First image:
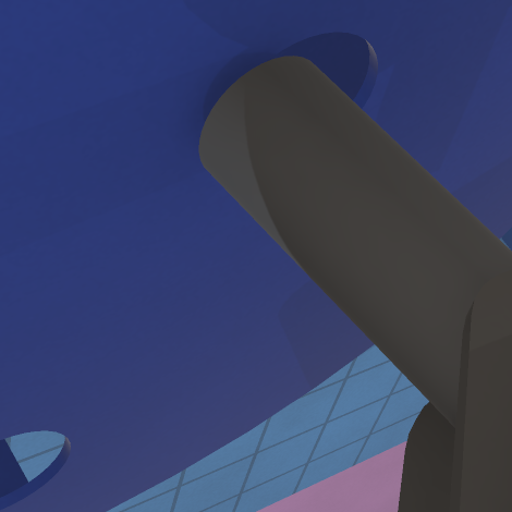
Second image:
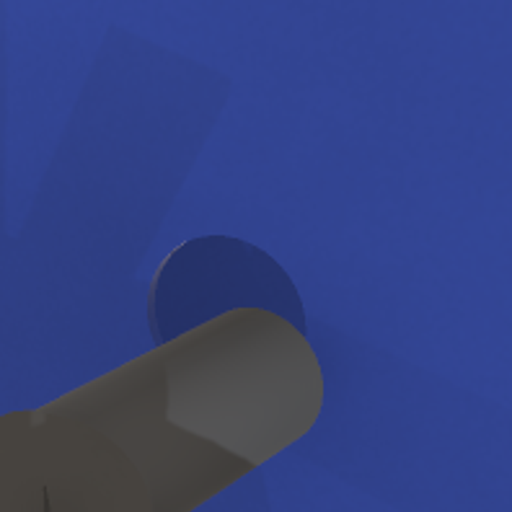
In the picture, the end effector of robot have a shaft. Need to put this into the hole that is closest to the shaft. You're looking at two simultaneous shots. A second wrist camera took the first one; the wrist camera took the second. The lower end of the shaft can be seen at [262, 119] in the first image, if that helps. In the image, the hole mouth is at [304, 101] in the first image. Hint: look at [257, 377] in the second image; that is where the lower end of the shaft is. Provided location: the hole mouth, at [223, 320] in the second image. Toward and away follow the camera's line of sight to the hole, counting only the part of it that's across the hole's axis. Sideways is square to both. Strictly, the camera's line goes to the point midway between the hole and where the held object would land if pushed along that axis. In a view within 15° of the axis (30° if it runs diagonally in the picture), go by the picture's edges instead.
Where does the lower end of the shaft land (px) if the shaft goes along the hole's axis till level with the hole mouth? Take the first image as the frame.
[250, 103]

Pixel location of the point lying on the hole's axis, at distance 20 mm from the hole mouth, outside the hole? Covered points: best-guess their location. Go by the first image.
[408, 237]

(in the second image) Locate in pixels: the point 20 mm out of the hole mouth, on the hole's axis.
[128, 388]

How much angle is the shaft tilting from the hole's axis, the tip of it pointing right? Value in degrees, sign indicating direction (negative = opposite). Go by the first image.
-8

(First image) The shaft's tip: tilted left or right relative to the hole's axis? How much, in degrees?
left, 8°

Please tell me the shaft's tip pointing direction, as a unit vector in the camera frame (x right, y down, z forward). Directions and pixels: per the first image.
[-0.68, -0.67, 0.30]

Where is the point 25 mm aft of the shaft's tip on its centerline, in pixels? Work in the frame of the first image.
[427, 282]

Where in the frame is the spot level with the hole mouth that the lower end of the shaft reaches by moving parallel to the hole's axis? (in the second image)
[266, 370]

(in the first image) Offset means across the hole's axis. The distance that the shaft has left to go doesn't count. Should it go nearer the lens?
No

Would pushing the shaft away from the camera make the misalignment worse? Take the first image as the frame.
No

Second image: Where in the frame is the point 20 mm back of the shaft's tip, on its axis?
[140, 446]

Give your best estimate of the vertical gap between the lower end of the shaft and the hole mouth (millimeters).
2.3 mm

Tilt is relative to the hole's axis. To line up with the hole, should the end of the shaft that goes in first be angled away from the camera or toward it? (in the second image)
away

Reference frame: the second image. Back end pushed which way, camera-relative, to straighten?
Toward the camera.
